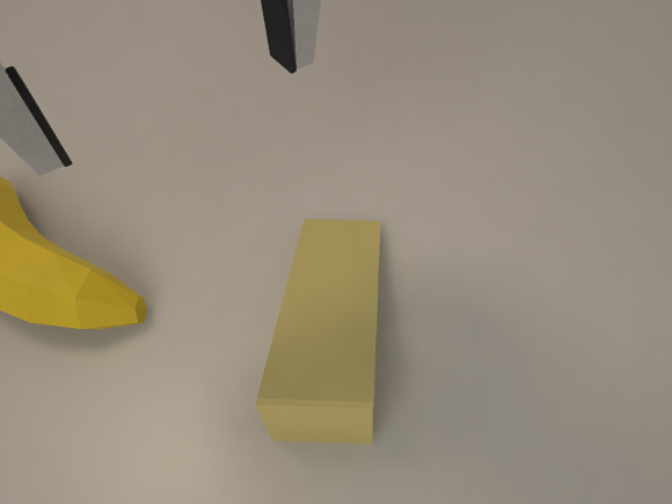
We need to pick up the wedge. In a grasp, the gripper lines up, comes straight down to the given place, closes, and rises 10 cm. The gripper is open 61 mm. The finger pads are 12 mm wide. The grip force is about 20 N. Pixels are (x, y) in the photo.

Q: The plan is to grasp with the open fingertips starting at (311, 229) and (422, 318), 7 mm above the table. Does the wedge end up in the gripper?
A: No
